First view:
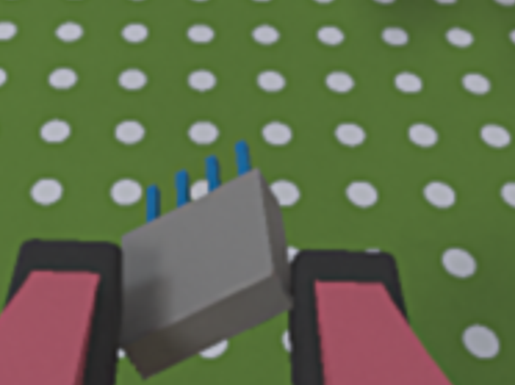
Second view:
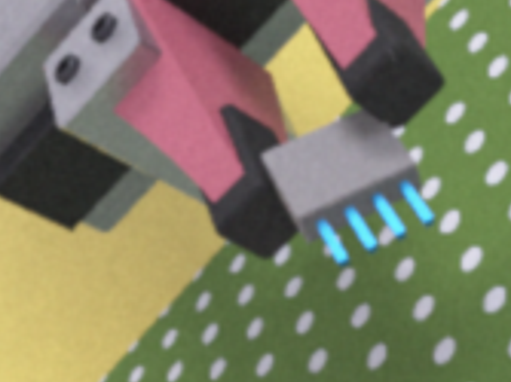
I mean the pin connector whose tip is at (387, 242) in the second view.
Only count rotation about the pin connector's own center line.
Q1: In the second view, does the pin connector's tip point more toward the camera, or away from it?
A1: Toward
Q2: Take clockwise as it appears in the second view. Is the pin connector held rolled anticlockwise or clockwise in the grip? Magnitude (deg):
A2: Clockwise, 30.3°
